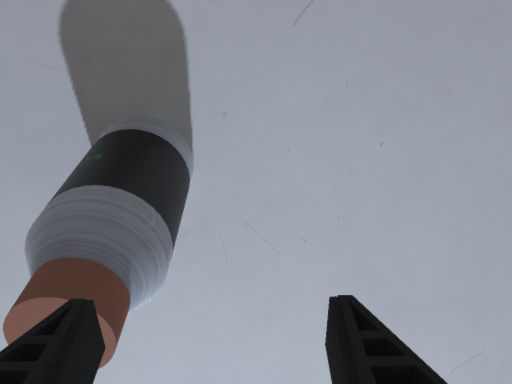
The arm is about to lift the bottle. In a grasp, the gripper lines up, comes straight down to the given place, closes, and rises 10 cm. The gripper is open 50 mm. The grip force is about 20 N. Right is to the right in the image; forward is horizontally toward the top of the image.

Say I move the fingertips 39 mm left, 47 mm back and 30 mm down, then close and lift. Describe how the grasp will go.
The fingers miss it, and close on air.

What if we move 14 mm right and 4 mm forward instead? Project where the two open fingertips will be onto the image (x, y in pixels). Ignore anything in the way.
(162, 309) and (393, 306)

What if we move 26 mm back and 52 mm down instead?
(157, 264) and (299, 262)
